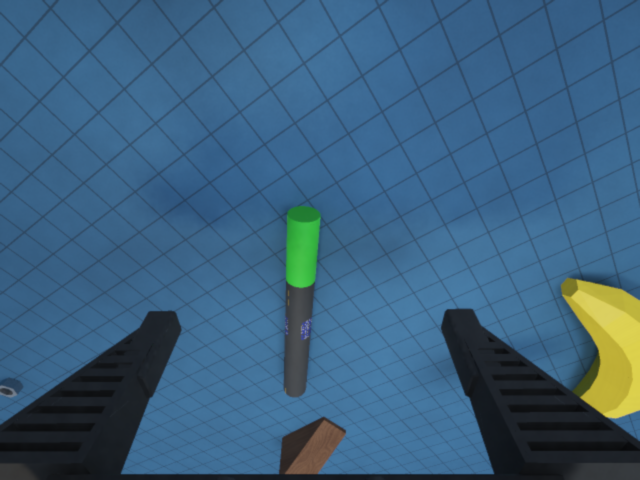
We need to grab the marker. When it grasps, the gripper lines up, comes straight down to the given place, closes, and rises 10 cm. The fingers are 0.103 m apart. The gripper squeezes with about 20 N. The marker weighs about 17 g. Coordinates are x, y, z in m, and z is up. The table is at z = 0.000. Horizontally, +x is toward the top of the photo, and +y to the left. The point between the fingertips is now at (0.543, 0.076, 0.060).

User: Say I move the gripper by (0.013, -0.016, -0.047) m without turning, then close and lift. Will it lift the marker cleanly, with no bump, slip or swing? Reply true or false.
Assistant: false

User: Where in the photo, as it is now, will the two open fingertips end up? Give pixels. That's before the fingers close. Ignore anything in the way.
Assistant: (239, 229) and (452, 227)
